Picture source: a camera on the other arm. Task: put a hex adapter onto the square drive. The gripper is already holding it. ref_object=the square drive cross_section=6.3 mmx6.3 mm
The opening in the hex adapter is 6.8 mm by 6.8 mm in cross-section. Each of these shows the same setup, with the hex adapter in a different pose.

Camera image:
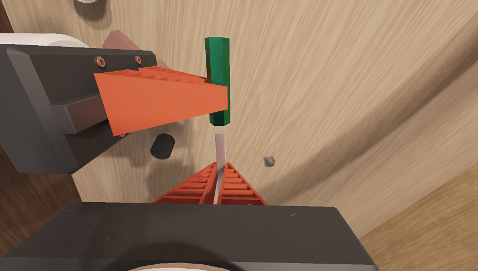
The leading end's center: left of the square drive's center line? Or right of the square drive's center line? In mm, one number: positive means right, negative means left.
0

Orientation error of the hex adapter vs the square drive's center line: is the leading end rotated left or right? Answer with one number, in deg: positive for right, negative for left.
0

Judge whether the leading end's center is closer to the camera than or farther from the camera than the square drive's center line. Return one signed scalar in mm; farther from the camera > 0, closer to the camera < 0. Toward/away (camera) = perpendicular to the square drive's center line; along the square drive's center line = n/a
0

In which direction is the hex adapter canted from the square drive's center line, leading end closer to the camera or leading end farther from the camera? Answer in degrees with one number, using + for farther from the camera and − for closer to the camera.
0

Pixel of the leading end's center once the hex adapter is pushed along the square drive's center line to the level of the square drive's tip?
(220, 131)

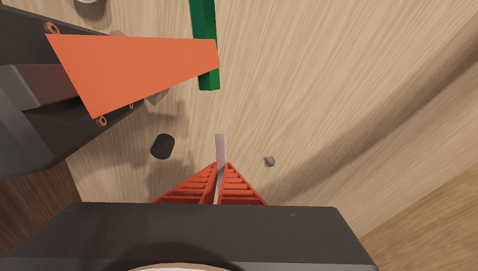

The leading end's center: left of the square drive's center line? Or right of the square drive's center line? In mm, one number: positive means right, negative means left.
-5

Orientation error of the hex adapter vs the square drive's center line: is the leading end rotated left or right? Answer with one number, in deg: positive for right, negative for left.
2

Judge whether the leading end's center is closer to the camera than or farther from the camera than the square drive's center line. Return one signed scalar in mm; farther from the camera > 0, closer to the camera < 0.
-4

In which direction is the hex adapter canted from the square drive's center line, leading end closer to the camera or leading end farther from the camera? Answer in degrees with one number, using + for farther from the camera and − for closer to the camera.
0

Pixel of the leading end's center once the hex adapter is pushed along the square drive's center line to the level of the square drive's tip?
(212, 134)

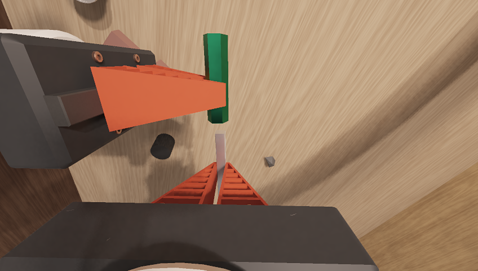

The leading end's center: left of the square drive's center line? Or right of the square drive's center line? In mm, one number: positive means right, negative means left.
-1

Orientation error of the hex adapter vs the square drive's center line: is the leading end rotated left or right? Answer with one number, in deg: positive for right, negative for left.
0

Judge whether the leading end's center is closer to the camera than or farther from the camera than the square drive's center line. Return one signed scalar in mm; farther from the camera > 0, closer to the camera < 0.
0

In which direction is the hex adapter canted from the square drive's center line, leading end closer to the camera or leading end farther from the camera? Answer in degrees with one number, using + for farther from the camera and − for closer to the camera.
-2

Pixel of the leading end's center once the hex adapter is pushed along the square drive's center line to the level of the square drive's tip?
(218, 132)

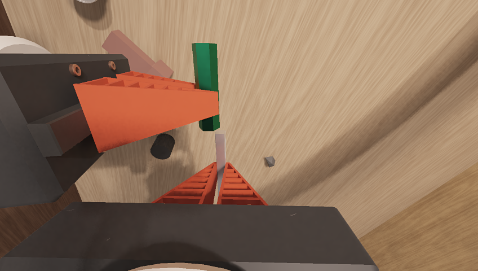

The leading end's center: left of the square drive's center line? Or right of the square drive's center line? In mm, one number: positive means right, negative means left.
-7

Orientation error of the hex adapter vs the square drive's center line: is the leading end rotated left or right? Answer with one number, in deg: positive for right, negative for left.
0

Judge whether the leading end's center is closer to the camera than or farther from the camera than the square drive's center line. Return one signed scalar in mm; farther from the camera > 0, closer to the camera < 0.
-1

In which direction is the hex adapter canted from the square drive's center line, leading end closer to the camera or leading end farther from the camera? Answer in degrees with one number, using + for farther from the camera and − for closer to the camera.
0

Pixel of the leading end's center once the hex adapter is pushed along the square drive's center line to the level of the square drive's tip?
(209, 132)

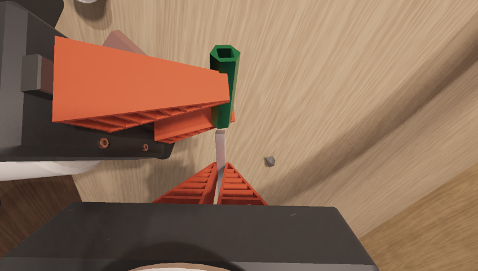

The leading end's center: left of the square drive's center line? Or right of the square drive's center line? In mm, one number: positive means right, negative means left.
1

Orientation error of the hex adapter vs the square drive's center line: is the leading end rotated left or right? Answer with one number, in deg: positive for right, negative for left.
-3

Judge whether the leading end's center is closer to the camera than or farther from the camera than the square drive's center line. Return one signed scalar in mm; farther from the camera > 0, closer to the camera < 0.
1

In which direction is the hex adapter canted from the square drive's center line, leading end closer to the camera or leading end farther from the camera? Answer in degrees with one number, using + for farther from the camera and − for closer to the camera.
33

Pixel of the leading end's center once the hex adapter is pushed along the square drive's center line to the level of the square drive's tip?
(221, 131)

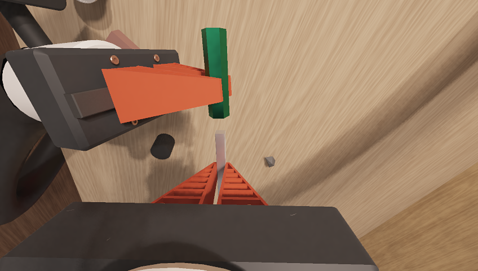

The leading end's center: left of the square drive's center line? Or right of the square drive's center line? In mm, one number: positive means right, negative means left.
0

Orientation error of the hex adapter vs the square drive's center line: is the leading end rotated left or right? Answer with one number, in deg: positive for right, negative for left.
2

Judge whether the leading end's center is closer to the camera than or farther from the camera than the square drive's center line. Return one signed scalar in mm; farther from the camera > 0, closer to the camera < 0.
1

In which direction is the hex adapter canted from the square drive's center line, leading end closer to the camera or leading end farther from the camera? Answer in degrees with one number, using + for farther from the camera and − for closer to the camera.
0

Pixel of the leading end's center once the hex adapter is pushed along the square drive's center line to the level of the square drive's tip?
(219, 131)

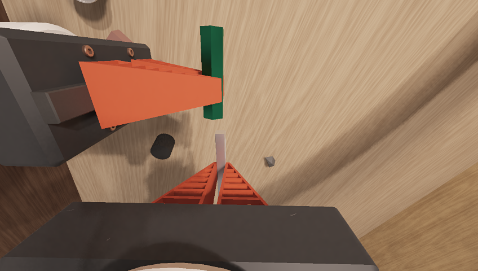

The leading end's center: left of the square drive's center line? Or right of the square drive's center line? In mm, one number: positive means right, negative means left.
-4

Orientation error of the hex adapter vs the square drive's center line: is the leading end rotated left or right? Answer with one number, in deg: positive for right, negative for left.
-2

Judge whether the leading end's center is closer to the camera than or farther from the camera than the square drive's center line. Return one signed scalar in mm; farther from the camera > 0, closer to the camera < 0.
-1

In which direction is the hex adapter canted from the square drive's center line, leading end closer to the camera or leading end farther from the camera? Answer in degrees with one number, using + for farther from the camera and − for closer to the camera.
-2

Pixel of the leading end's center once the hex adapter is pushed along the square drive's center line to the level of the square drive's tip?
(214, 132)

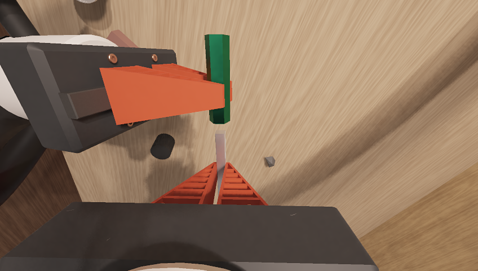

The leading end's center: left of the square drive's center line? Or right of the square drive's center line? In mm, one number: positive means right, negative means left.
0

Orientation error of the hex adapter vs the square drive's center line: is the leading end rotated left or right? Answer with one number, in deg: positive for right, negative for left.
0

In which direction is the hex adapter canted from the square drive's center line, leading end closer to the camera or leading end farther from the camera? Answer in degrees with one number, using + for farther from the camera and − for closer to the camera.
0

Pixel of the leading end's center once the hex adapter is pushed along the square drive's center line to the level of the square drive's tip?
(220, 131)
